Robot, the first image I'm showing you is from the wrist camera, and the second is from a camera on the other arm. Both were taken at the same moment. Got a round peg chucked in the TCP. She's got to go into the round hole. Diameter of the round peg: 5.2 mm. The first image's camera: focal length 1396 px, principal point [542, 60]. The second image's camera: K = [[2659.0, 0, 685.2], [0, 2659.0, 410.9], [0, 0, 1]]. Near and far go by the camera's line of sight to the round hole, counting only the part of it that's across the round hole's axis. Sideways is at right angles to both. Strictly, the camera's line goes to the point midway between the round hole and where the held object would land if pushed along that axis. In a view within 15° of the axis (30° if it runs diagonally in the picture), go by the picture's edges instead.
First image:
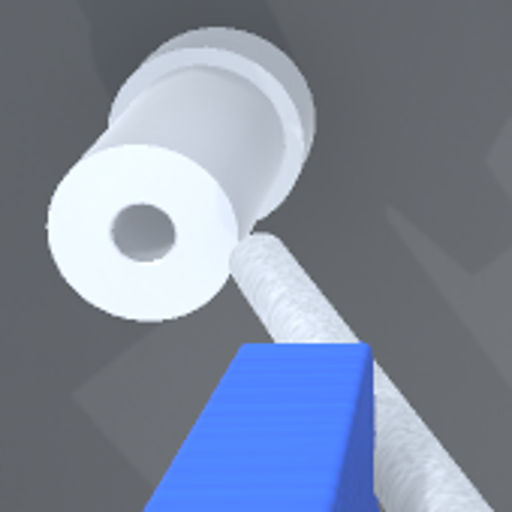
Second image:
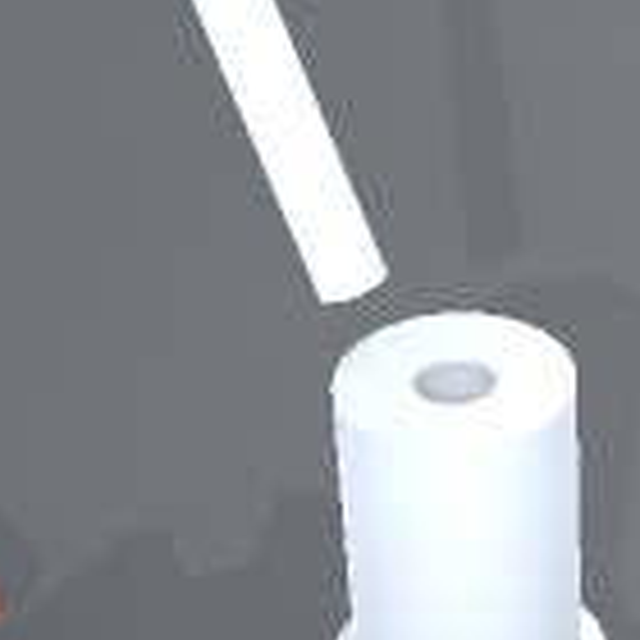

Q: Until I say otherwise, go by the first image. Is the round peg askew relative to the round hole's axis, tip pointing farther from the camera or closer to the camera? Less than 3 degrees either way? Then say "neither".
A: farther

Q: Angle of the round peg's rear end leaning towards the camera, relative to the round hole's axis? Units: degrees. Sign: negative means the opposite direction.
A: 14

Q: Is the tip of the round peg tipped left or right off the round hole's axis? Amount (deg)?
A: left, 21 degrees

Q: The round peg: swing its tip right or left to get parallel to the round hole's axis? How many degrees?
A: right, 21 degrees

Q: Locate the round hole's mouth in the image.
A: [143, 234]

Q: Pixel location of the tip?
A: [258, 260]

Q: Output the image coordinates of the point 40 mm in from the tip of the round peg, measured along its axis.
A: [413, 477]

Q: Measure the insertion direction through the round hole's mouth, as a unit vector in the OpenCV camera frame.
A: [-0.01, -0.27, 0.96]

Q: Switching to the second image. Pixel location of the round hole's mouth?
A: [454, 379]

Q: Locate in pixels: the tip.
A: [354, 287]

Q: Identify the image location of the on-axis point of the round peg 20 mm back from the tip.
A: [247, 33]

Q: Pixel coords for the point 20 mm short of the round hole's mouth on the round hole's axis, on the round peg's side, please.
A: [441, 134]

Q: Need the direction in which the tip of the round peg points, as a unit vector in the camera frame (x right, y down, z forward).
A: [0.34, 0.88, 0.33]

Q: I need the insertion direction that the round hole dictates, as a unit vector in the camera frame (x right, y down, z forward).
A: [-0.01, 0.82, 0.58]

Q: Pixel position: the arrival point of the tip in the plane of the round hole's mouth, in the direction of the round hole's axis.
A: [356, 318]

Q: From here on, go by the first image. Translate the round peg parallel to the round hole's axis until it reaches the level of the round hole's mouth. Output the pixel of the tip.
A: [263, 248]

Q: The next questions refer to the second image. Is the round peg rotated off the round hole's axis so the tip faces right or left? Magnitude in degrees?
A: right, 18 degrees

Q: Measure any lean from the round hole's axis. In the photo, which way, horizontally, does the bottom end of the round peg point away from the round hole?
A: Right
